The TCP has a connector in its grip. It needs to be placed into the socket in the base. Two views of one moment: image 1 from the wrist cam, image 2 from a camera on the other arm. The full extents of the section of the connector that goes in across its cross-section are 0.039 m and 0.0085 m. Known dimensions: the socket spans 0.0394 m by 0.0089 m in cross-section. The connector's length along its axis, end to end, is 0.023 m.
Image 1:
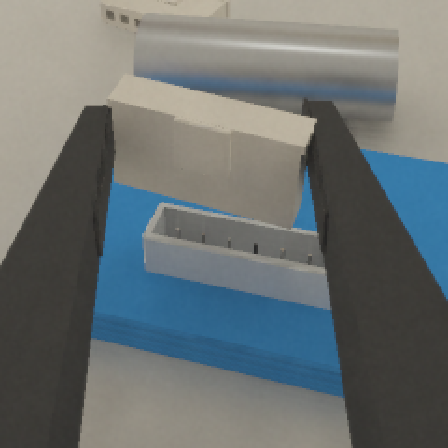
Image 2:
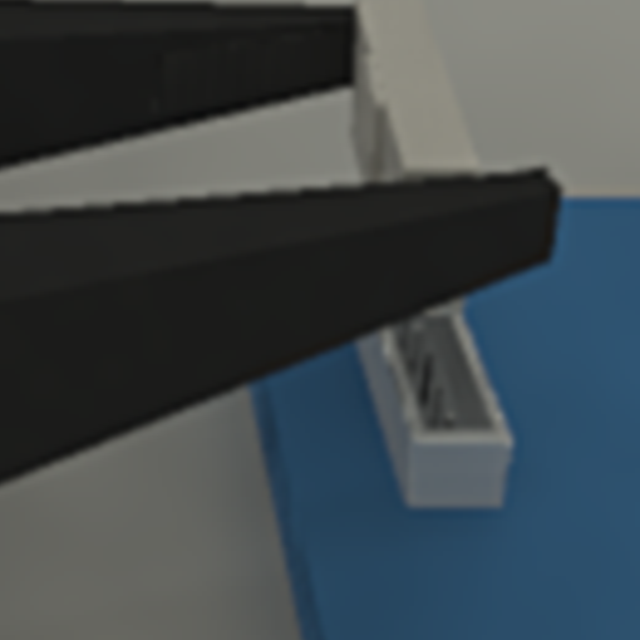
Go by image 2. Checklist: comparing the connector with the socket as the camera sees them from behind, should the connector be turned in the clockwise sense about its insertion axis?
No
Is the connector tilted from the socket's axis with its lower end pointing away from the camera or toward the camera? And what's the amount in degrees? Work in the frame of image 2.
Away, 4°
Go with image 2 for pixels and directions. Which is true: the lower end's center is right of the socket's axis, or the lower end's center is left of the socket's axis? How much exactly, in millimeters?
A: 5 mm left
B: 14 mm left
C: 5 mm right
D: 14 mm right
A
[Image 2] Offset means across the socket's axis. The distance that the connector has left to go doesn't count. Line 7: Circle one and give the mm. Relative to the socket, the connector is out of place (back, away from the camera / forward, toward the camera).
Back, away from the camera, 6 mm
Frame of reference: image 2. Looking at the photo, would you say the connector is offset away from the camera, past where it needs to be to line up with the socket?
Yes
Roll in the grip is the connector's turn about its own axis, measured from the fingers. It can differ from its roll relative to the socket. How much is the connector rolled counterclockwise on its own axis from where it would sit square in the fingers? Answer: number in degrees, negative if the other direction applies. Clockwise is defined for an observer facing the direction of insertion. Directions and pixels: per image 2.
-19
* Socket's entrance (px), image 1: [242, 236]
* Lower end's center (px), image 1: [207, 192]
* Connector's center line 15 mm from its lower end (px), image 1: [209, 138]
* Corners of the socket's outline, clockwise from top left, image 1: [164, 207], [335, 239], [328, 268], [151, 233]
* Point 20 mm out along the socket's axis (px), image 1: [242, 164]
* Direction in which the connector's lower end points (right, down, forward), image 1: [-0.03, 0.83, 0.56]
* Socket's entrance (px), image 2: [425, 333]
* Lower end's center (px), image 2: [402, 219]
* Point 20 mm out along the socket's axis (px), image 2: [439, 204]
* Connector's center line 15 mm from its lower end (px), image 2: [409, 126]
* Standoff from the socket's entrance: 13 mm
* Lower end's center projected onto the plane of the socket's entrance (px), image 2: [393, 301]
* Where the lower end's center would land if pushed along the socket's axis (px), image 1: [208, 238]
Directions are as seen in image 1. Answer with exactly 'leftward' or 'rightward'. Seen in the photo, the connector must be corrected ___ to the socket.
rightward
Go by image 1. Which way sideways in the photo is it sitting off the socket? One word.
left
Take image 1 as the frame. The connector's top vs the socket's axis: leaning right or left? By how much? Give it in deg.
Right, 3°
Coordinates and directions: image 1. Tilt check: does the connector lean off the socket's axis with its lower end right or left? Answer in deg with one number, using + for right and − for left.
-3
